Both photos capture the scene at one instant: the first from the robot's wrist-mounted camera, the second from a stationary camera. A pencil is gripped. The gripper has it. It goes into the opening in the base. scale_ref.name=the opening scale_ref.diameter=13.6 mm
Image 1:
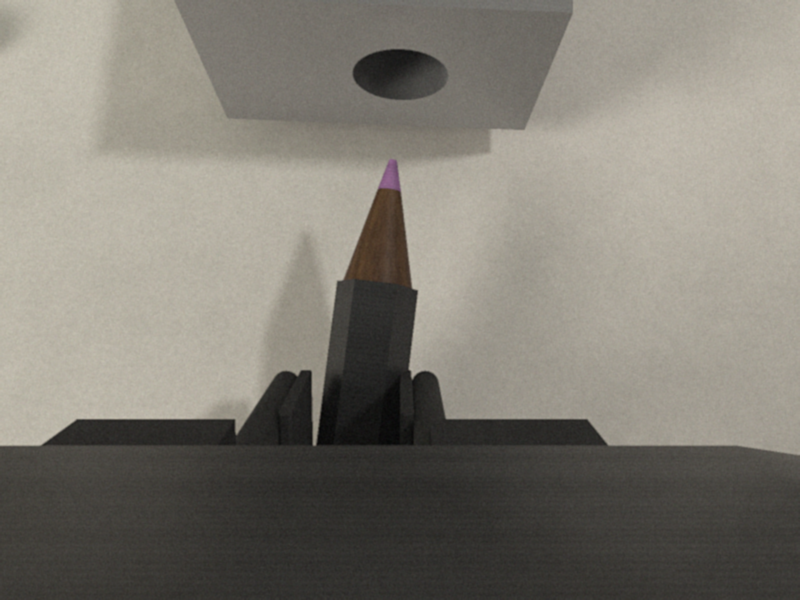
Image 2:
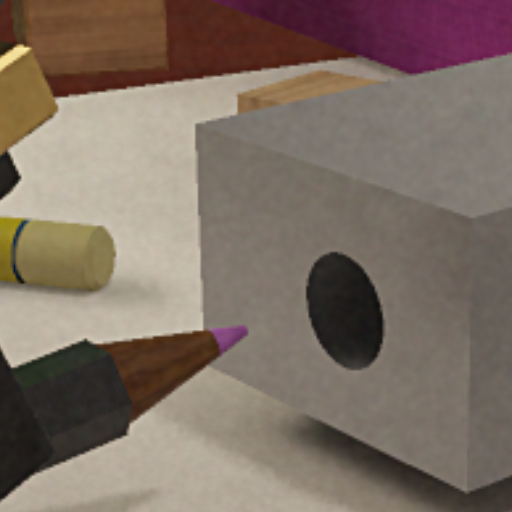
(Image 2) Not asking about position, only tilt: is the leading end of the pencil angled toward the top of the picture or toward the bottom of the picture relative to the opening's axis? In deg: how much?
up, 5 degrees

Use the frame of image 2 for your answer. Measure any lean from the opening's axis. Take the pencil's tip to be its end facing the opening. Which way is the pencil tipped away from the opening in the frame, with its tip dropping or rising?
rising

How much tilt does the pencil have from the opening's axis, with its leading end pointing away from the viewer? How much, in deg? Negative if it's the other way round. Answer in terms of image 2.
-8

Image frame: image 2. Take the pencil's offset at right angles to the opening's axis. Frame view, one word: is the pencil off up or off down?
up
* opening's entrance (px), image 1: [400, 76]
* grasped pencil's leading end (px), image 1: [393, 160]
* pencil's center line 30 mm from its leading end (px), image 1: [365, 380]
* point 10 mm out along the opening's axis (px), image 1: [398, 141]
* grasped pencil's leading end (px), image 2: [245, 330]
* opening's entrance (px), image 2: [344, 311]
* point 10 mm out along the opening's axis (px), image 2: [273, 333]
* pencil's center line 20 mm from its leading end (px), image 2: [83, 396]
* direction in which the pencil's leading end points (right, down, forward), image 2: [0.83, -0.37, 0.42]
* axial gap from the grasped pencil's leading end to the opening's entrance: 13.3 mm
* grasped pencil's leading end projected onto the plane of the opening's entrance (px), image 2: [340, 301]
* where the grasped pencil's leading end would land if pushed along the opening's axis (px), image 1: [396, 72]

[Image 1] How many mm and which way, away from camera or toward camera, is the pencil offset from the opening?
1.0 mm toward the camera.
